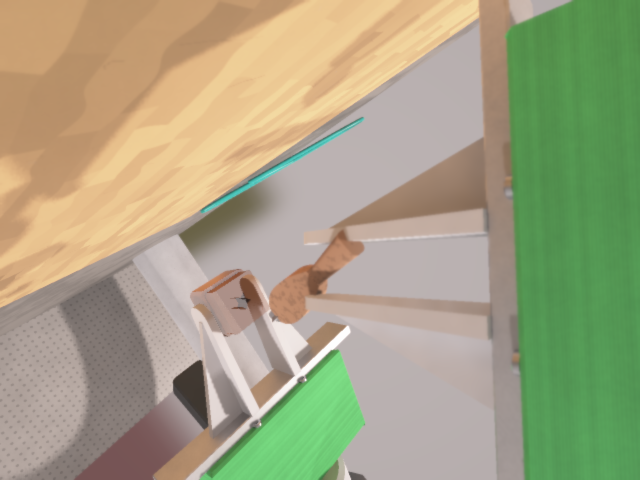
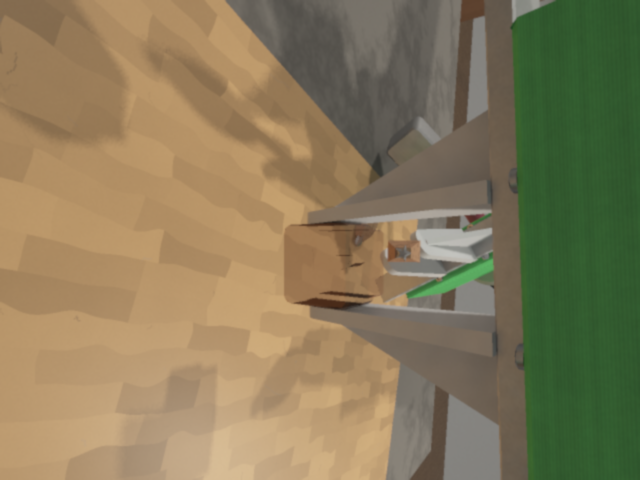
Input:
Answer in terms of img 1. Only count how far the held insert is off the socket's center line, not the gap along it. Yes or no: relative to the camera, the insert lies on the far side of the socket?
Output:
Yes

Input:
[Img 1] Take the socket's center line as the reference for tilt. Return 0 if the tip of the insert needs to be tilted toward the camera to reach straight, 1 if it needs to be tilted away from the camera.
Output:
0

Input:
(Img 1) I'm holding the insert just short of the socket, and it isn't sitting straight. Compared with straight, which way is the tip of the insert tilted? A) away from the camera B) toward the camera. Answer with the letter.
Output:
A

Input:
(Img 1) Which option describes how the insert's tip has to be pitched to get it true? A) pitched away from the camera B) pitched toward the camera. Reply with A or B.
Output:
B

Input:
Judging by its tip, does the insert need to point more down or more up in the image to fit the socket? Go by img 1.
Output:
up

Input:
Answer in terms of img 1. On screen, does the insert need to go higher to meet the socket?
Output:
Yes

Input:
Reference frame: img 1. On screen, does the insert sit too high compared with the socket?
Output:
No

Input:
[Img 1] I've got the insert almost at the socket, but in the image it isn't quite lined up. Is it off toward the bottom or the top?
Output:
bottom
